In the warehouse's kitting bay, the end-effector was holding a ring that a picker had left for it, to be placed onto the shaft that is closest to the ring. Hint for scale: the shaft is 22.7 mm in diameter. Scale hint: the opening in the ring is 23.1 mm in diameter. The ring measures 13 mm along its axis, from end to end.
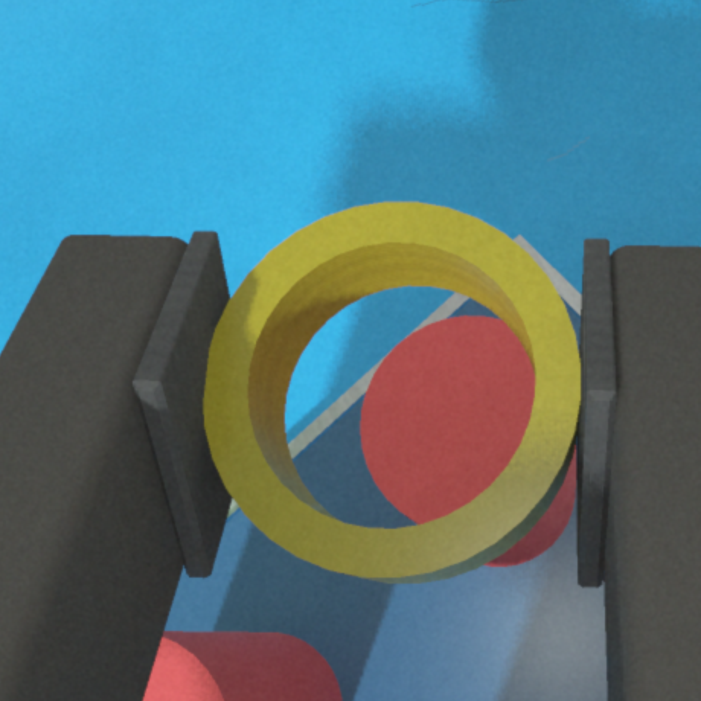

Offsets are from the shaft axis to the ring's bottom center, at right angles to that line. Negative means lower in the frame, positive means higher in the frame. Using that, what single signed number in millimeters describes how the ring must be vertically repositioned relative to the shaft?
+2 mm
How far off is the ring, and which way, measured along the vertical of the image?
2 mm toward the bottom
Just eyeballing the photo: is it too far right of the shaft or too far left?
It's too far left.
